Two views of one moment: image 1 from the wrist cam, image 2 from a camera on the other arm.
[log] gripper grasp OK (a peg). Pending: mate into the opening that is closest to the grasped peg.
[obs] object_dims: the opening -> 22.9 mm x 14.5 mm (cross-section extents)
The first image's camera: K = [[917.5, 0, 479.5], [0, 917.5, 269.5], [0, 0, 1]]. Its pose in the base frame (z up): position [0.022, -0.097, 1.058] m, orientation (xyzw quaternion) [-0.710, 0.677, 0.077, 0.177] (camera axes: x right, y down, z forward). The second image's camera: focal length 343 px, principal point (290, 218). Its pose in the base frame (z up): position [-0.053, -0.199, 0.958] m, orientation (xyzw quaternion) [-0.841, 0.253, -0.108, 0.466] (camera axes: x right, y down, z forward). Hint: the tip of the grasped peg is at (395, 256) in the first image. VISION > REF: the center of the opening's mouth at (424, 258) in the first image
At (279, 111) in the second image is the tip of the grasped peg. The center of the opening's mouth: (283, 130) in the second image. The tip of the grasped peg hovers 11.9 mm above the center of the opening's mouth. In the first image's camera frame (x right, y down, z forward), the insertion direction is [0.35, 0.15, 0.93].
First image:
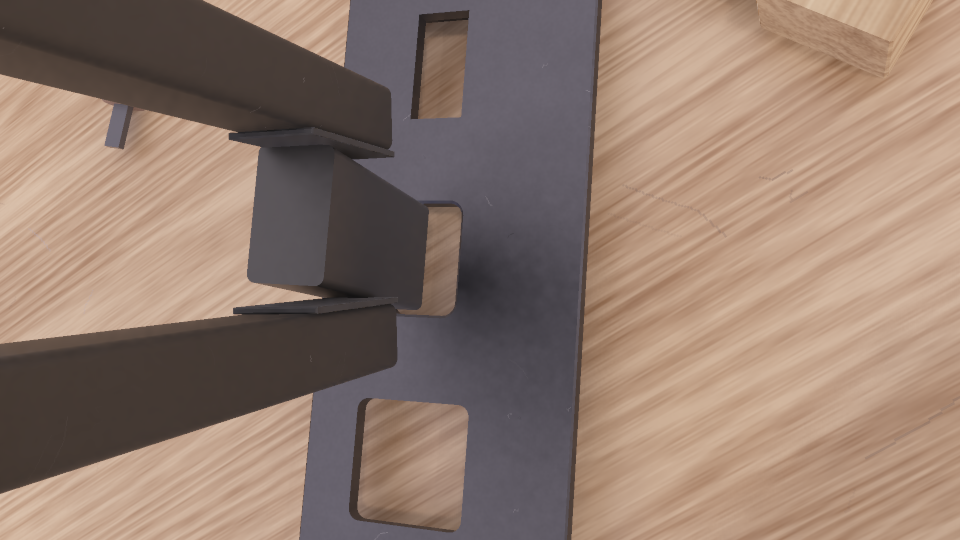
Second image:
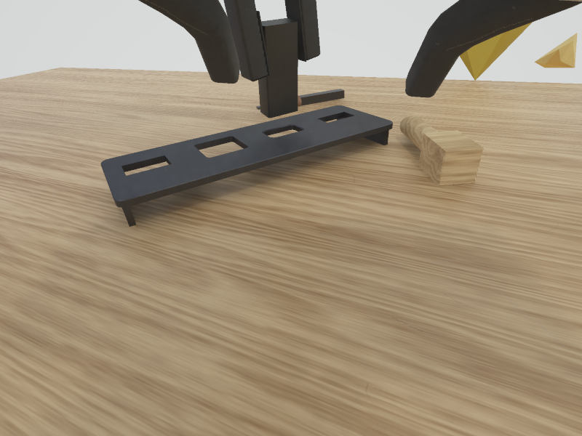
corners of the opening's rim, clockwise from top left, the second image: (261, 131), (292, 123), (305, 129), (272, 137)
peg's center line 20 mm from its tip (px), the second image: (278, 76)
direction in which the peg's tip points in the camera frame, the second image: [0.01, 0.77, 0.64]
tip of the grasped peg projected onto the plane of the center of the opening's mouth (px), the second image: (280, 130)
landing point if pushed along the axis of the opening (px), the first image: (421, 265)
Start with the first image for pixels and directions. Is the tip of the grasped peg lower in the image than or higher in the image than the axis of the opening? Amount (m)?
0.0016 m lower
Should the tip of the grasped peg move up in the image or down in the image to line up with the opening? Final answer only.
up
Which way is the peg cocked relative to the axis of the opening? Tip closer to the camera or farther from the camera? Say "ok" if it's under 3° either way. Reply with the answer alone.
farther
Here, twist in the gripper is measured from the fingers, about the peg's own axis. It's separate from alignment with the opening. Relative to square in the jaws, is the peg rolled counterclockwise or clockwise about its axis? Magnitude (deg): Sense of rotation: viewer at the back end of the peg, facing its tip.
4° clockwise
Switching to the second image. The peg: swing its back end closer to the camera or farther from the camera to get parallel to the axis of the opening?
farther
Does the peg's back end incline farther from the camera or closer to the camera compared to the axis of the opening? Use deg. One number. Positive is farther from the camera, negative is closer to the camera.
-7
